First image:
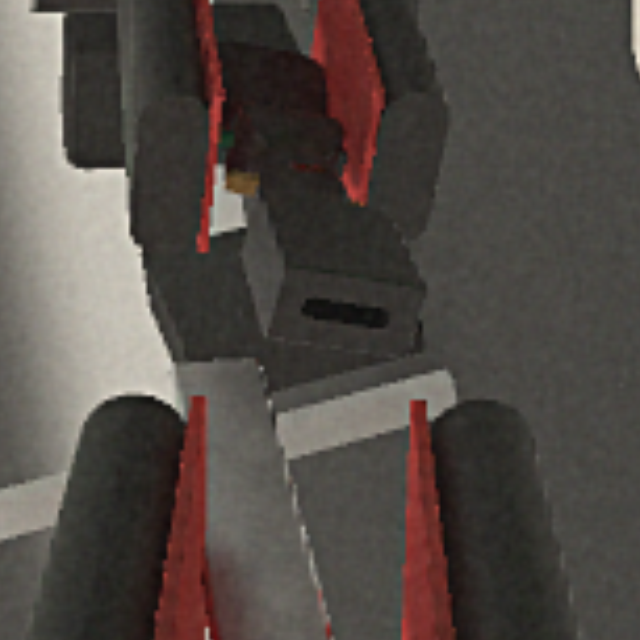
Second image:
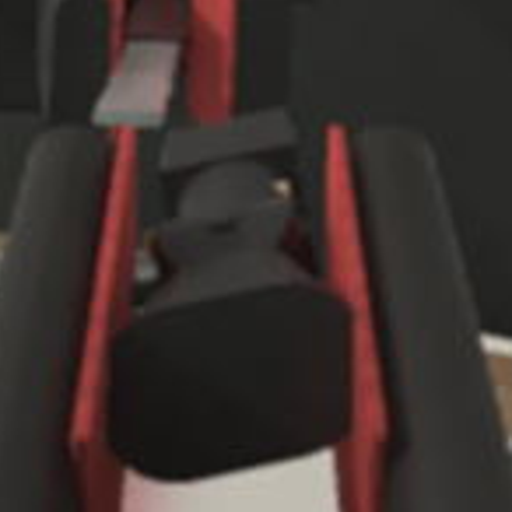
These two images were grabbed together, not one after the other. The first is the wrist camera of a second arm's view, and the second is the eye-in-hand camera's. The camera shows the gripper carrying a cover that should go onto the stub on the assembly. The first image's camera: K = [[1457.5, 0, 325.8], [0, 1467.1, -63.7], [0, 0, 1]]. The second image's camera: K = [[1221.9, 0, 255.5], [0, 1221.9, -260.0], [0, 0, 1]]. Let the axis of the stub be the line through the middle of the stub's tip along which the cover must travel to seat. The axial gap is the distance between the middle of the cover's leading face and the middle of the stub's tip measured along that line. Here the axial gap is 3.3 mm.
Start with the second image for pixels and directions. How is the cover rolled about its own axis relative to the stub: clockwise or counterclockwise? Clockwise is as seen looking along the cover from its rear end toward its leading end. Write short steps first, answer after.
Across its leading end, its midline runs from (172, 165) to (294, 139)
Matched to the stub, that would run from (171, 149) to (295, 155)
So it's rolled about 14° counterclockwise
=> counterclockwise
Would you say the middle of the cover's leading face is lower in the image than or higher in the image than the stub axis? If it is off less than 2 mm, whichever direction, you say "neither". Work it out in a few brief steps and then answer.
Leading end at (233, 152), stub at (128, 118)
Gap along the axis ≈ 3.3 mm
Pushed straight on, it lands at (233, 144)
Its miss has a component of 26.6 px down in the image
Scale that way ≈ 9.2 px/mm
Offset = 26.6 / 9.2 = 2.9 mm
=> lower
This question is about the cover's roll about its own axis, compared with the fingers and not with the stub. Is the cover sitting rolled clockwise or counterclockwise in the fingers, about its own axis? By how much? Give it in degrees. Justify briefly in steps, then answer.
Across its leading end, its midline runs from (172, 165) to (294, 139)
Square in the fingers, that would run from (171, 152) to (295, 152)
So it's rolled about 12° counterclockwise
=> counterclockwise, 12°
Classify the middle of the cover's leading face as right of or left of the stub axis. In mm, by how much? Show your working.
Leading end at (233, 152), stub at (128, 118)
Gap along the axis ≈ 3.3 mm
Pushed straight on, it lands at (233, 144)
Its miss has a component of 105.5 px right
Scale that way ≈ 9.04 px/mm
Offset = 105.5 / 9.04 = 11.7 mm
=> right, 11.7 mm
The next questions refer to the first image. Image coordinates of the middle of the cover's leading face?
(346, 313)
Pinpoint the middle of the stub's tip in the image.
(216, 369)
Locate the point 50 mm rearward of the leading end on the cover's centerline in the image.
(264, 102)
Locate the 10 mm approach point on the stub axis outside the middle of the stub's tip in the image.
(203, 309)
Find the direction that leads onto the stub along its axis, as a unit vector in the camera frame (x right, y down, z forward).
[0.18, 0.26, -0.95]
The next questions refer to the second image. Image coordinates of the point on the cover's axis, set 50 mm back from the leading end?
(233, 353)
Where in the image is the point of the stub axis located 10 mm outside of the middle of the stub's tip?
(119, 141)
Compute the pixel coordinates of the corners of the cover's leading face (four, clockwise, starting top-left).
(165, 131), (287, 105), (301, 173), (179, 199)
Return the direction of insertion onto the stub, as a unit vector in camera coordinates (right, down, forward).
[-0.02, 0.07, 1.00]
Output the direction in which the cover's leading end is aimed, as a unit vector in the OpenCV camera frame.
[-0.02, 0.07, 1.00]
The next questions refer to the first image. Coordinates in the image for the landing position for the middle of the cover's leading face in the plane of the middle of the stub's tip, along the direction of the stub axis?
(354, 332)
